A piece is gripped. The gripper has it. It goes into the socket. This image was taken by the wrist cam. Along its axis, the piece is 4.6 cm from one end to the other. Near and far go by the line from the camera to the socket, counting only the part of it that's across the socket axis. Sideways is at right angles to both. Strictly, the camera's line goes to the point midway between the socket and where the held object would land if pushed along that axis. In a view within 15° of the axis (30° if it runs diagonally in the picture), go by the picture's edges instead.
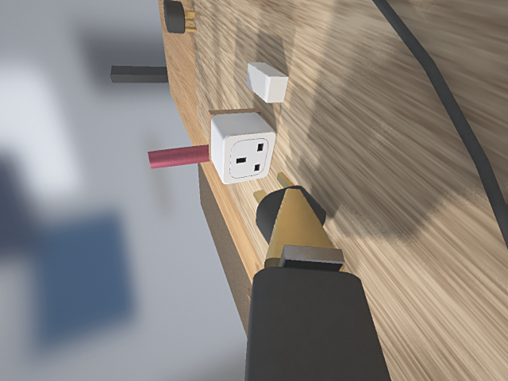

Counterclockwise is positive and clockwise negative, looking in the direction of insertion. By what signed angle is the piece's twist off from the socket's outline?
+4.3°

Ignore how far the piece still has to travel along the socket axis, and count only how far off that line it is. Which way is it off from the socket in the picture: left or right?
Left

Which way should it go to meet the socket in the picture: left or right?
Right
